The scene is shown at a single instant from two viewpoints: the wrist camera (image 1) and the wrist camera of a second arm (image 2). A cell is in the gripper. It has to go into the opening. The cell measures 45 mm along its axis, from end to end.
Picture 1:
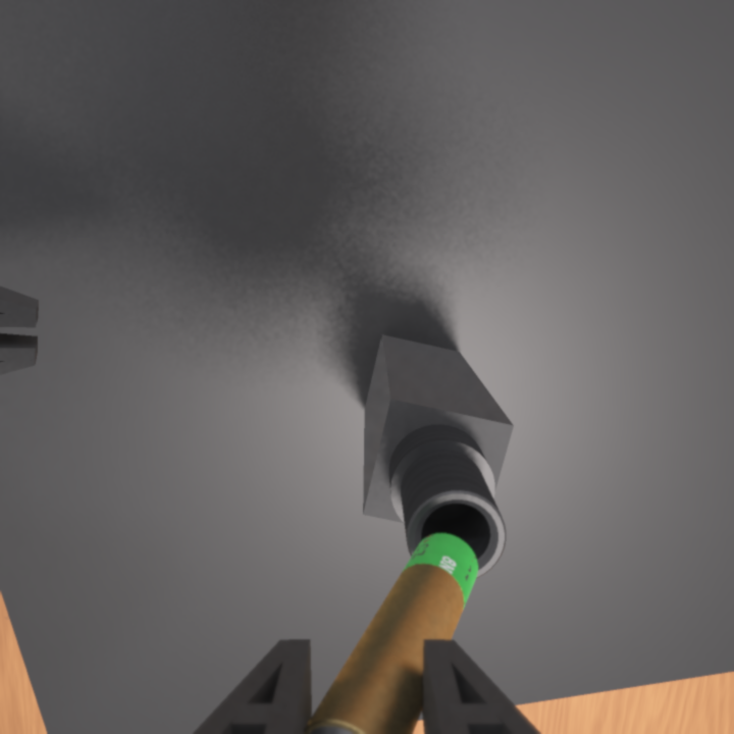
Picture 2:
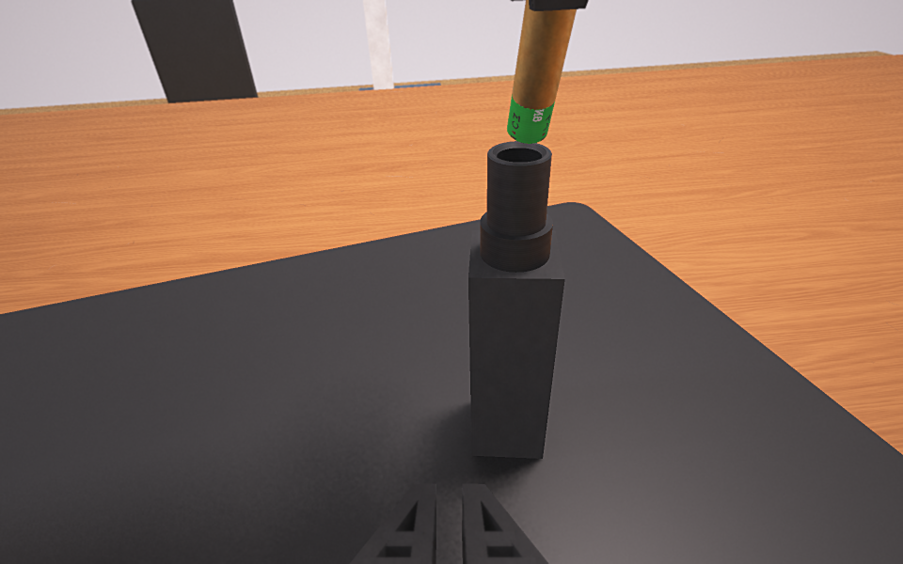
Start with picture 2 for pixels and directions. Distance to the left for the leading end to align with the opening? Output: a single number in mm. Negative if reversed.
1.7

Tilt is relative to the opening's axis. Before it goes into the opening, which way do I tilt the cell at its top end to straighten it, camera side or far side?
Far side

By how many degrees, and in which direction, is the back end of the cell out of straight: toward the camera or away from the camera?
20°, toward the camera

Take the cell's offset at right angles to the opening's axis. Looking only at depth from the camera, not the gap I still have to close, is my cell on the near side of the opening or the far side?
It's on the near side.

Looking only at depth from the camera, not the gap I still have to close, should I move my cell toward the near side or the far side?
Toward the far side.

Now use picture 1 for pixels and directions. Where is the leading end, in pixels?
(446, 562)

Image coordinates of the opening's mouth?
(456, 538)

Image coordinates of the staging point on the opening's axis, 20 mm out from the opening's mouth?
(475, 603)

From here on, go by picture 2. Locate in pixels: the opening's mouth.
(519, 151)

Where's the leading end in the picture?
(526, 131)

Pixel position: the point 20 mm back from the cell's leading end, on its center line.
(540, 58)

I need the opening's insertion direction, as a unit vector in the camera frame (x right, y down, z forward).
[0.04, 0.81, 0.59]

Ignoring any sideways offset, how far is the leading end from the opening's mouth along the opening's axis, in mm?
6.4 mm

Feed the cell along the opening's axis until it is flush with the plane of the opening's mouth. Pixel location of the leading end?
(525, 154)

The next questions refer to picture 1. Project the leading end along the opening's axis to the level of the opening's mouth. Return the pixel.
(442, 544)
